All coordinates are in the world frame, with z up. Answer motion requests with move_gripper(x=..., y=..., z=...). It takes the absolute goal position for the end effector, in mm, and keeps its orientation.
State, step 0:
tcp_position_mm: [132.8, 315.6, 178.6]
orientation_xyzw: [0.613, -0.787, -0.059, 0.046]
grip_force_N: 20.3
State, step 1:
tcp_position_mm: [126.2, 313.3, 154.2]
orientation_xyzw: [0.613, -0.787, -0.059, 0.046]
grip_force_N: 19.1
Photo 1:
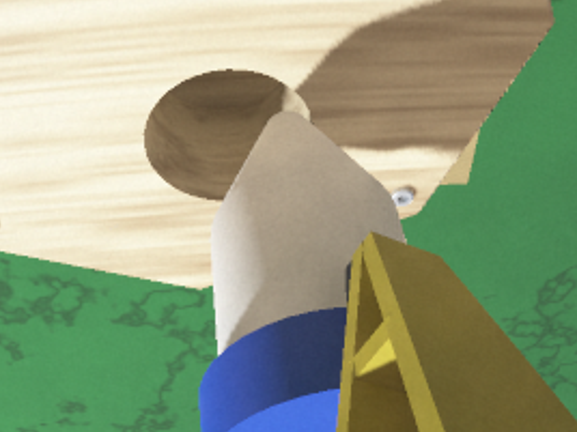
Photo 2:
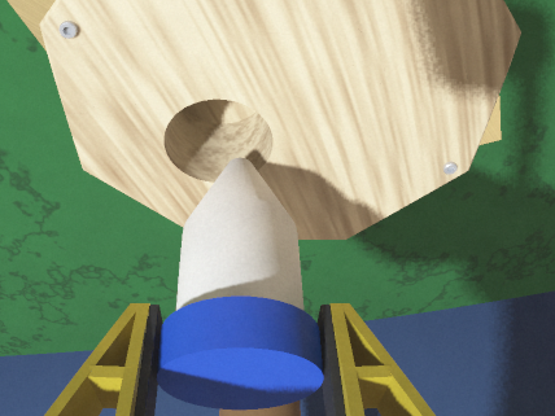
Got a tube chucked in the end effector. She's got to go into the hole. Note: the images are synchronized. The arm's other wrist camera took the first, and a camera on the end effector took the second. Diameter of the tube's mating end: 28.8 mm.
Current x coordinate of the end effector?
126.2 mm
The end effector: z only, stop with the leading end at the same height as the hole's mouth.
move_gripper(x=126.2, y=313.3, z=154.1)
